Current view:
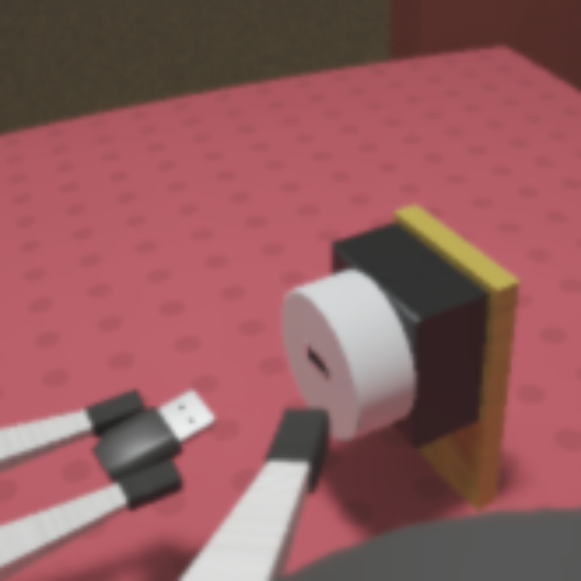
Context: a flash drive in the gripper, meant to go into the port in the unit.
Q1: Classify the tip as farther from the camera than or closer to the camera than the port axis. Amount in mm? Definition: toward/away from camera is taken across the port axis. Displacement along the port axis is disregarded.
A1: Unclear from this view: probably between 5.0 mm closer and 8.0 mm farther. I'd look again from closer, or from another side.
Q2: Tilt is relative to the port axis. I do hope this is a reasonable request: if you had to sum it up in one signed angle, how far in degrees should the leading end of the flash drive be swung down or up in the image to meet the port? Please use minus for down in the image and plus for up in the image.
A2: -9°
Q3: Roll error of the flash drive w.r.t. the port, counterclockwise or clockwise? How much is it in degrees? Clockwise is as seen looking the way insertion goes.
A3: Hard to tell from this view: probably between 34° clockwise and 5° counterclockwise. A closer look or another angle would help.
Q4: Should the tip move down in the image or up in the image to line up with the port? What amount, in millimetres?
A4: 0.7 mm up
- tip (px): (204, 408)
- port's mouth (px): (317, 362)
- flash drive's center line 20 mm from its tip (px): (144, 442)
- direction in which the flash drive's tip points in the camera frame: [0.78, -0.46, 0.43]
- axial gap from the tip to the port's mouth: 37.5 mm
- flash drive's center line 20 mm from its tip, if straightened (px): (140, 432)
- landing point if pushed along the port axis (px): (317, 364)
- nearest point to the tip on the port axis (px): (203, 405)
